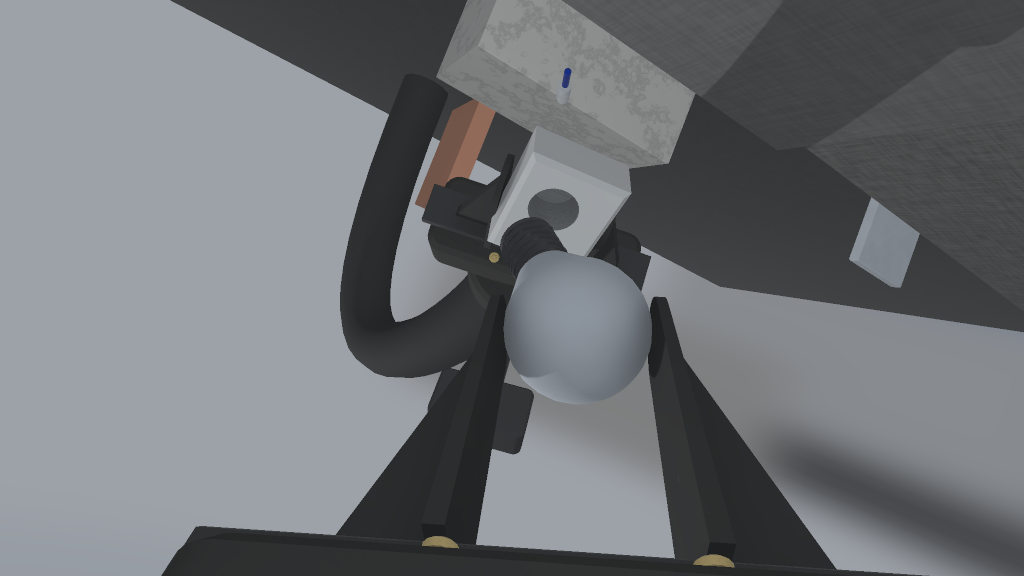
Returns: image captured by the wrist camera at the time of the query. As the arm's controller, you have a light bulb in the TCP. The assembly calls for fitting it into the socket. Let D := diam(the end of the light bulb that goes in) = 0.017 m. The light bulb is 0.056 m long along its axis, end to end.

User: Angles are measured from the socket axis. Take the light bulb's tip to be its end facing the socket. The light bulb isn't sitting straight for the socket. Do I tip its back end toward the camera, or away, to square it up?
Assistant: Away
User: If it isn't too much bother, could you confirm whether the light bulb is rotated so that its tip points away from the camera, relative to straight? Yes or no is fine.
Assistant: Yes
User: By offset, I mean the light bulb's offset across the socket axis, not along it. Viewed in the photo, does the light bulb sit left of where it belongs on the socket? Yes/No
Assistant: Yes
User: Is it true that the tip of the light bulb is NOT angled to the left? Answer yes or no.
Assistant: no
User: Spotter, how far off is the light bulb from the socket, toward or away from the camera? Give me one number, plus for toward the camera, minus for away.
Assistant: +12 mm
